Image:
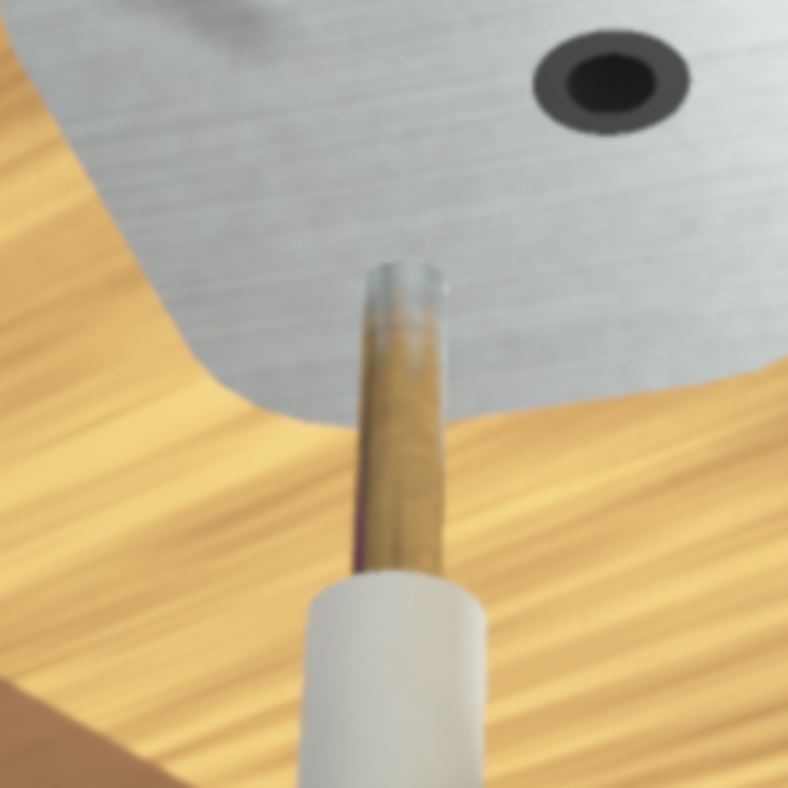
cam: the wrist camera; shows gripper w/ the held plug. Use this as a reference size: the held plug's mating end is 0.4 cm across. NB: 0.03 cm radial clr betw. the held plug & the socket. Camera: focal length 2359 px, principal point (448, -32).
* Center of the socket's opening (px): (611, 83)
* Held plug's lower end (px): (405, 275)
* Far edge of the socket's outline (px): (610, 113)
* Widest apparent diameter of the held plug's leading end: 58 px
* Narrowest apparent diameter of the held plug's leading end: 35 px
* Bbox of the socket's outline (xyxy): [565, 52, 657, 113]
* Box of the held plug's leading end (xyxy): [376, 257, 434, 292]
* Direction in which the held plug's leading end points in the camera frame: [0.01, -0.71, 0.70]
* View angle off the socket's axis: 48.2°
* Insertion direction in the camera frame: [0.00, -0.71, 0.70]

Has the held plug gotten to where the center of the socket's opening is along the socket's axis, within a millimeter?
No
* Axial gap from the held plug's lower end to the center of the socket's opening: 10.2 mm
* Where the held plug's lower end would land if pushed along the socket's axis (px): (408, 114)
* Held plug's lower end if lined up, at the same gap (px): (621, 244)

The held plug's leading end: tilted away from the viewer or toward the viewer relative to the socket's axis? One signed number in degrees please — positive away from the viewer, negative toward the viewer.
-0.1

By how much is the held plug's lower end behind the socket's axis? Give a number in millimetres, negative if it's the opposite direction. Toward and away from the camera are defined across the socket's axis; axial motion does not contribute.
2.0

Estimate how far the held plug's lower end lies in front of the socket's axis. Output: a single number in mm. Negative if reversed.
-2.0

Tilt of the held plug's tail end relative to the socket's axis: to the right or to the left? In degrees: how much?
0.5° left
